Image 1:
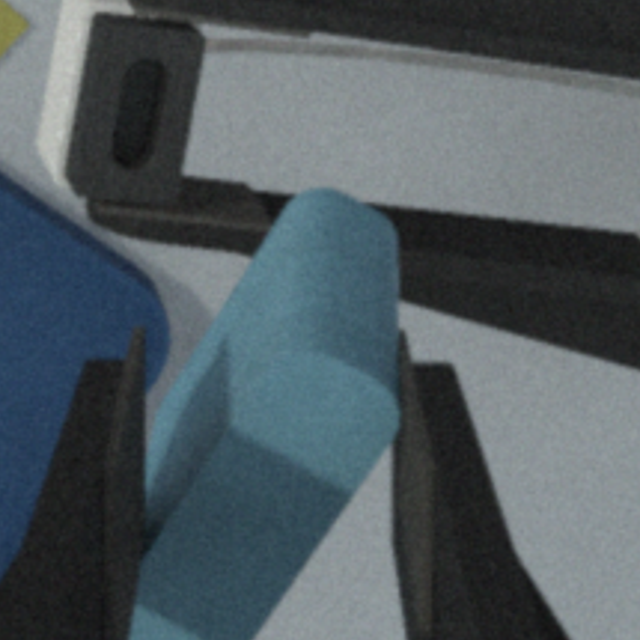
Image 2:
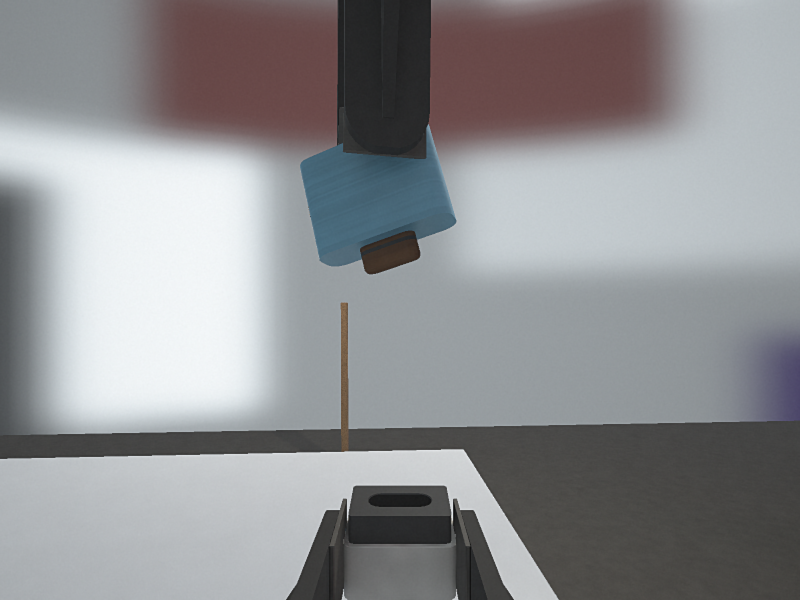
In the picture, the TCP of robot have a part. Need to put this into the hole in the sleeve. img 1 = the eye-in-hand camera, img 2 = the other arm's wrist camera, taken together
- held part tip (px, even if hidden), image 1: [278, 298]
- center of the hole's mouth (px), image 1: [140, 114]
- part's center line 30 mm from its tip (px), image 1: [257, 474]
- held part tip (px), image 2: [393, 264]
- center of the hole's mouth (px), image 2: [400, 499]
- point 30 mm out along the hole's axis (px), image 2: [400, 399]
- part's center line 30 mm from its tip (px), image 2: [369, 168]
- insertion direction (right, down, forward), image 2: [0.00, 0.99, 0.12]
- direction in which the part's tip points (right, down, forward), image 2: [0.23, 0.94, -0.24]
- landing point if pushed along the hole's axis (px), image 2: [393, 499]
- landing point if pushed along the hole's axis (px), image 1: [138, 126]
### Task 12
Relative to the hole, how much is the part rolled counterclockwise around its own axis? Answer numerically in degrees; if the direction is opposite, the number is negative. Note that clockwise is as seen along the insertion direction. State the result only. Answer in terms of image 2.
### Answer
-17
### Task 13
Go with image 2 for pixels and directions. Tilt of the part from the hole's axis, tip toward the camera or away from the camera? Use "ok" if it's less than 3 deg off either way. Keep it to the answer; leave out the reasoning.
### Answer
toward
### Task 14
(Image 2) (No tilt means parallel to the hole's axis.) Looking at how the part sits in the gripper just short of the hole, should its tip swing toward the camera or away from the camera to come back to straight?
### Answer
Its tip should swing 21° away from the camera.
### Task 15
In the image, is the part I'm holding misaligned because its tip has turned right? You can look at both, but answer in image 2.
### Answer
Yes
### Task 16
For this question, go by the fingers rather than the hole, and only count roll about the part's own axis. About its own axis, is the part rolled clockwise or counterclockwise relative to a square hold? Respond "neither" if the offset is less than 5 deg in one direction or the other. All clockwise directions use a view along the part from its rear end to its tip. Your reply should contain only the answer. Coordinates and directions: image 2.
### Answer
clockwise
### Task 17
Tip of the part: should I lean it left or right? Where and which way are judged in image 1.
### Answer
Left.
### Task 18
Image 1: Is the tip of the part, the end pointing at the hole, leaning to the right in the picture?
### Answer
Yes
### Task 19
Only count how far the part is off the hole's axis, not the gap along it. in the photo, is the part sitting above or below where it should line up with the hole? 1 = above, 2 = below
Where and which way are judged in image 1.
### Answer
2
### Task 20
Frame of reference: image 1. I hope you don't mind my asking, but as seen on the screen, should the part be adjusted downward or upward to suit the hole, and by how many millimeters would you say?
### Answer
Upward, 1.8 mm
